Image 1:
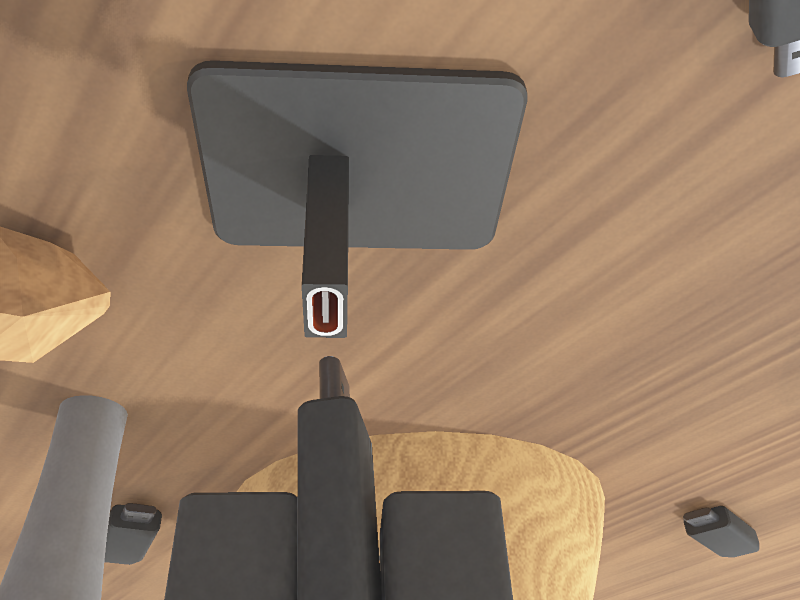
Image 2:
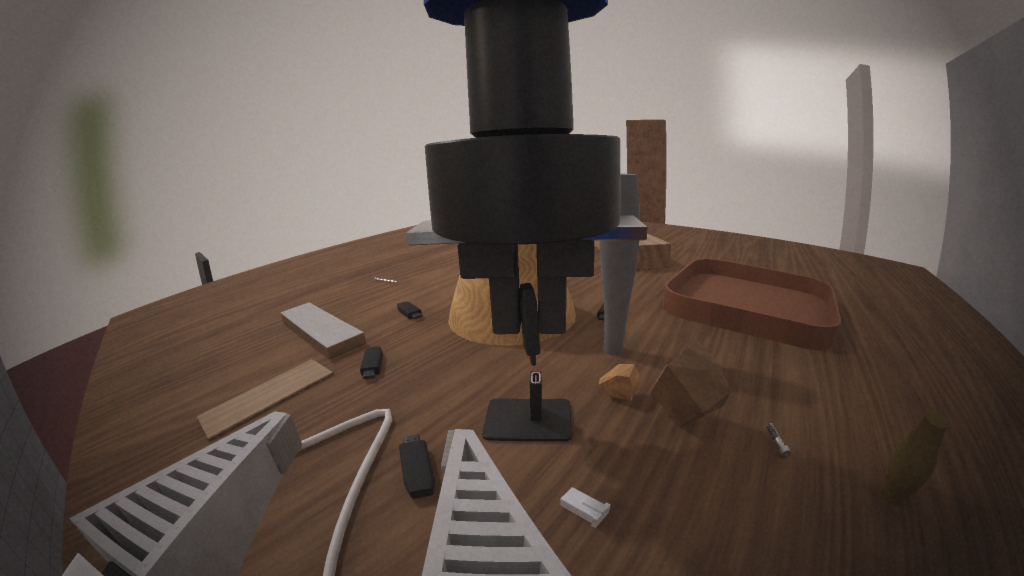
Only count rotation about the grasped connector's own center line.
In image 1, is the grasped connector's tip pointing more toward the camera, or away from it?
away

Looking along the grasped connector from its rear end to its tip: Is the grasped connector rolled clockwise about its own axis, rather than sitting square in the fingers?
no

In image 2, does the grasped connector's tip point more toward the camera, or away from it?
away

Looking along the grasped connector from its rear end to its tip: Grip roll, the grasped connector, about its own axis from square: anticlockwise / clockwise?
anticlockwise

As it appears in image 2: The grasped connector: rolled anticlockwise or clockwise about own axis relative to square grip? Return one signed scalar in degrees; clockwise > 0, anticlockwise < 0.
-12
